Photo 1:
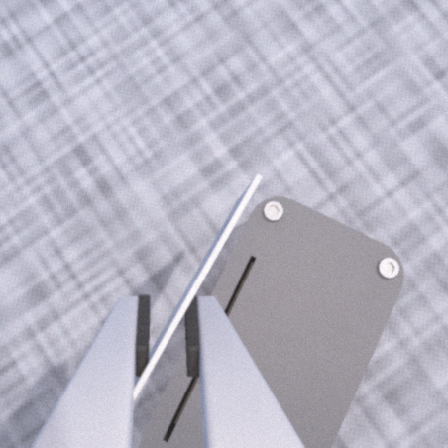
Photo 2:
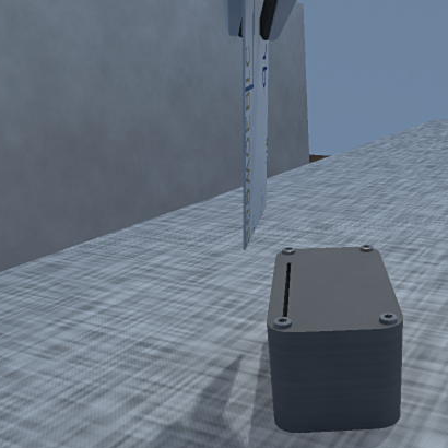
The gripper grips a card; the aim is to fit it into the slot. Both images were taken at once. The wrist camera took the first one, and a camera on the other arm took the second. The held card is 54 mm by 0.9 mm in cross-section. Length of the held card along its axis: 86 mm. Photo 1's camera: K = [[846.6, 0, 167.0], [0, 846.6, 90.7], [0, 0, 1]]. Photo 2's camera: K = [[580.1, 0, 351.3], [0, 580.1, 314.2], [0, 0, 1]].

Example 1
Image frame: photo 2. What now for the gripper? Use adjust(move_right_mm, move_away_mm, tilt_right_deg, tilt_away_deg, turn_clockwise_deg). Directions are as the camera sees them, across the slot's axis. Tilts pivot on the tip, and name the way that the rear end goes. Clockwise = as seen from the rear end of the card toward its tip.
adjust(10.1, -10.4, -5, 2, -4)
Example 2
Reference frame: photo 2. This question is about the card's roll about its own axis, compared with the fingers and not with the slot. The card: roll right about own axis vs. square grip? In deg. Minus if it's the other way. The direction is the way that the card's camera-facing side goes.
-31
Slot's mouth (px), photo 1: x=210, y=347
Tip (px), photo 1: x=184, y=295
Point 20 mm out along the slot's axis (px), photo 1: x=206, y=350
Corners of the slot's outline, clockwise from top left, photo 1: x=250, y=257, x=255, y=260, x=168, y=440, x=163, y=437
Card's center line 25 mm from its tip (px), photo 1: x=182, y=301
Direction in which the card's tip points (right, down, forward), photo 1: [0.04, 0.18, 0.98]
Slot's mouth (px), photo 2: x=287, y=286
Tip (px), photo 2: x=255, y=226
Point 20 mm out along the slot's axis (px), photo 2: x=284, y=235
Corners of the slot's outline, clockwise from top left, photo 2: x=287, y=263, x=291, y=263, x=287, y=315, x=282, y=316
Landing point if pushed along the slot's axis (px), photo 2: x=260, y=278
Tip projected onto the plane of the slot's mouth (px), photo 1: x=190, y=296
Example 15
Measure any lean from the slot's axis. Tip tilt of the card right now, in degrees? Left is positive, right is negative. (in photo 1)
+4°
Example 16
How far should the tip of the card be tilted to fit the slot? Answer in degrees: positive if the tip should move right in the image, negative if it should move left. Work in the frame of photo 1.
+4°
